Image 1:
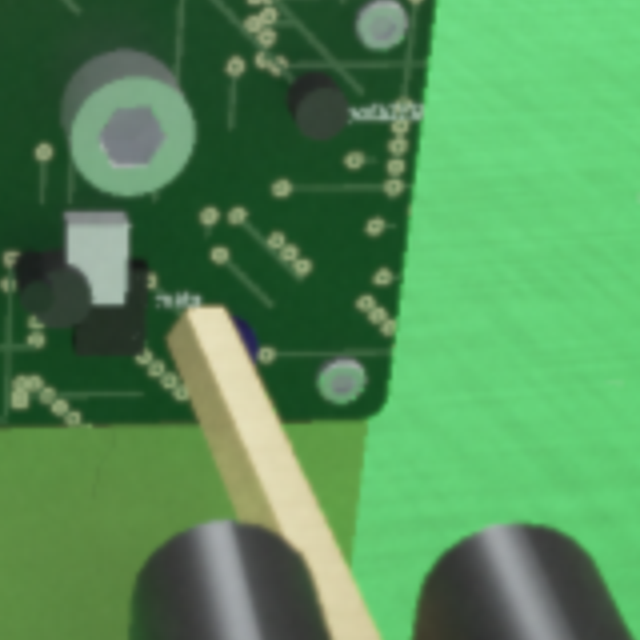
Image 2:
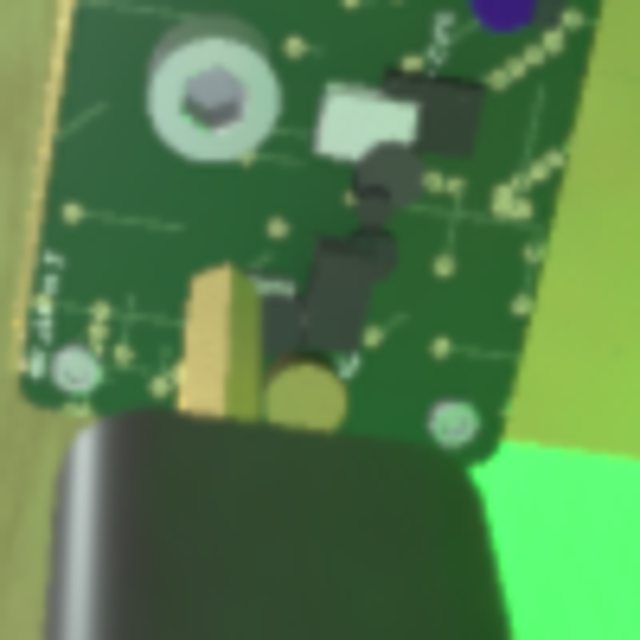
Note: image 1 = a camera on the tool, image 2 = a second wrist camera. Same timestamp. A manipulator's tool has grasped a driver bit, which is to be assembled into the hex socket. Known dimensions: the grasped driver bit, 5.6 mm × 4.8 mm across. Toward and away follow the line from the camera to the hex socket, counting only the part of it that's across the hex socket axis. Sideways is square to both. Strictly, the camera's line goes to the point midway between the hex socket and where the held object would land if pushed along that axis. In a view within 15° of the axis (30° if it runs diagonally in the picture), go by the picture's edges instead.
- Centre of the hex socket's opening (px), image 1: (132, 137)
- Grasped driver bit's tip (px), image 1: (202, 336)
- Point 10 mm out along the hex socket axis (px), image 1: (148, 177)
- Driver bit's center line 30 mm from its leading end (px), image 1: (280, 515)
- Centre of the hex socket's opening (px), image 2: (214, 100)
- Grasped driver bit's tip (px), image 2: (224, 298)
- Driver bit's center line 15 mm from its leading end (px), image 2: (220, 384)
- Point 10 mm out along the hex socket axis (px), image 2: (216, 137)
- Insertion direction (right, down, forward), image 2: [-0.02, -0.42, 0.91]
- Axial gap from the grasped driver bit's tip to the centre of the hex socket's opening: 42.9 mm
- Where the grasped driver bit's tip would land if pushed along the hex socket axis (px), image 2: (213, 109)
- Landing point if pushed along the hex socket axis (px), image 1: (123, 137)
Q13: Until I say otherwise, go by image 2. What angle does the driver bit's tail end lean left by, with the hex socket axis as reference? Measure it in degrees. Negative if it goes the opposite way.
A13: 2
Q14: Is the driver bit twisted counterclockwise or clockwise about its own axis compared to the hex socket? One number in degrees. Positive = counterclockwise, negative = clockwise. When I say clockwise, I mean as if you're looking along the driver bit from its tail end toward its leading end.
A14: 0
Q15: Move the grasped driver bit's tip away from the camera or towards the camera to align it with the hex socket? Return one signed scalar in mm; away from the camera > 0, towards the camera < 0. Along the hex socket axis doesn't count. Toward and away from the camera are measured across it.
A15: -0.8
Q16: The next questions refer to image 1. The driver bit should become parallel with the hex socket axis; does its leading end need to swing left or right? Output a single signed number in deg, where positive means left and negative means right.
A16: -1
